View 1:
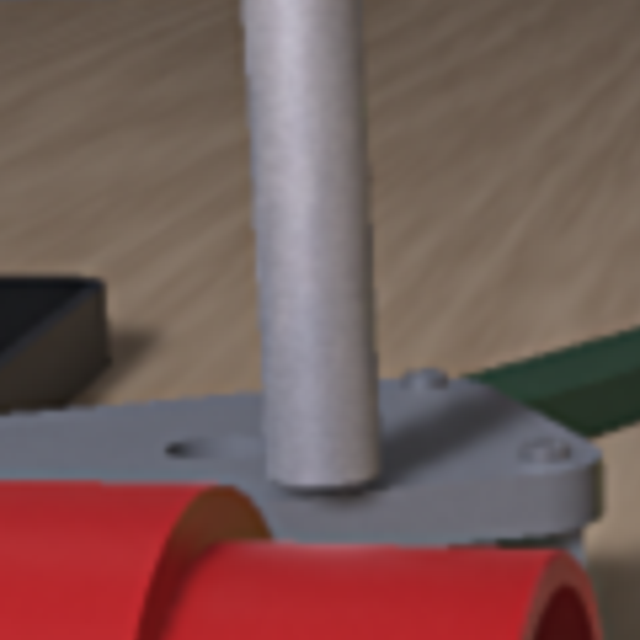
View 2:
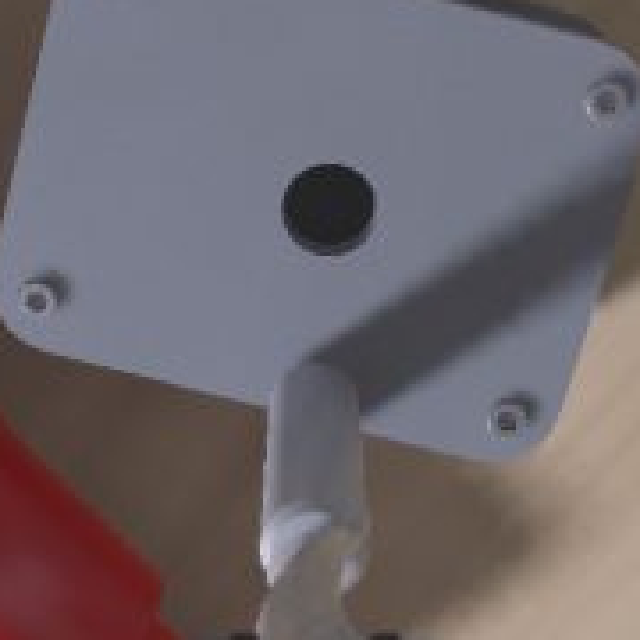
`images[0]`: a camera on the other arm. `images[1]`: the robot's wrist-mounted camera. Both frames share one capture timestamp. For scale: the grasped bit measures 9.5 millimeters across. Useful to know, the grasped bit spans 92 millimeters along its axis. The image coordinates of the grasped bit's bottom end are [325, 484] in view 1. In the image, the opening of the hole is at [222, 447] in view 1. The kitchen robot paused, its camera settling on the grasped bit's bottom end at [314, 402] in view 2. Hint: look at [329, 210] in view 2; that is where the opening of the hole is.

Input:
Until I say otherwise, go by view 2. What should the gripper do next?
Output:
Move the grasped bit 1.9 mm to the right and 20.8 mm nearer to the camera. Then push it straight in.
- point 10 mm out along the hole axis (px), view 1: [215, 335]
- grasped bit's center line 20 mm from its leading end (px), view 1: [314, 242]
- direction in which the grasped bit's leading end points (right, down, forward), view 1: [0.04, 0.96, 0.28]
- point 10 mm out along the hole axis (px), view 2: [330, 232]
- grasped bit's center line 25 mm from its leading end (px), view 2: [314, 486]
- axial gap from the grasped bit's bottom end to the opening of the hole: 0.5 mm
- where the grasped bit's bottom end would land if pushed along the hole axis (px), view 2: [314, 401]
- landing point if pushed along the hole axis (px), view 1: [325, 490]
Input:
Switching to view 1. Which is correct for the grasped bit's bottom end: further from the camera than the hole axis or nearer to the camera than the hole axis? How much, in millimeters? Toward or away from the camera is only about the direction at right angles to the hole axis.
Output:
19.1 mm nearer
